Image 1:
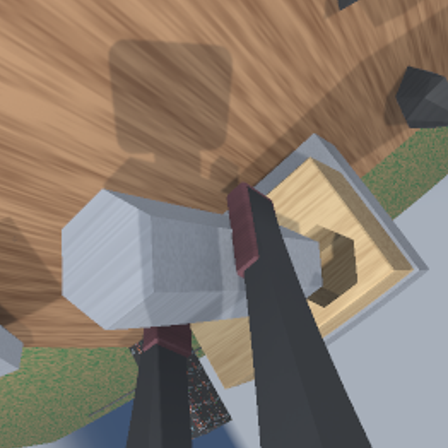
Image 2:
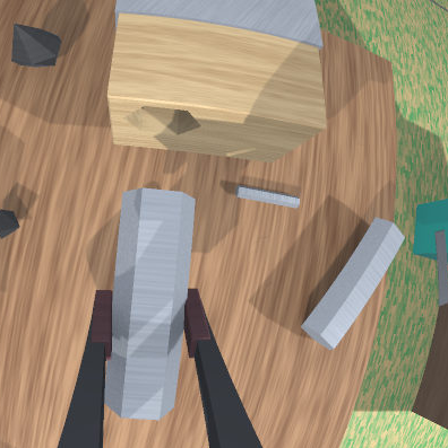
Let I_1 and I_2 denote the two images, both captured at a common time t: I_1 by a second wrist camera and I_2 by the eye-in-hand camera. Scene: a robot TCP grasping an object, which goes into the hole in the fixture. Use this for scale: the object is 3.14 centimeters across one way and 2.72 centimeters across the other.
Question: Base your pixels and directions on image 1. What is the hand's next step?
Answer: It's lined up and straight, so slide it straight in.

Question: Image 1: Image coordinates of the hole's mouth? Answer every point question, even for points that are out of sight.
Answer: (320, 265)

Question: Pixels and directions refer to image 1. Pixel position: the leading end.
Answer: (285, 268)

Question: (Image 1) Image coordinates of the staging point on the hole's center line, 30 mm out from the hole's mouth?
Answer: (292, 265)

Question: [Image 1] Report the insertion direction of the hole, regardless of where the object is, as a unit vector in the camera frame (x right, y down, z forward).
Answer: [0.57, 0.26, 0.78]

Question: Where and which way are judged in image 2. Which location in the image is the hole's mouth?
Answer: (162, 121)

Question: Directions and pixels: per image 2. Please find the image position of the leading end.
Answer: (159, 195)

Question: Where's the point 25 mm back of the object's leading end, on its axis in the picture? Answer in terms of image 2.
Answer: (154, 253)

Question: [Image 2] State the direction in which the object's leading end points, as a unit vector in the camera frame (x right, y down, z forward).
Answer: [0.09, -0.99, 0.10]

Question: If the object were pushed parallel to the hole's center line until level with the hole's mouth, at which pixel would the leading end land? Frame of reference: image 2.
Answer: (165, 121)

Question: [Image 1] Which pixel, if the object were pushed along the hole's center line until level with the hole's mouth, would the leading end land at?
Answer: (319, 268)
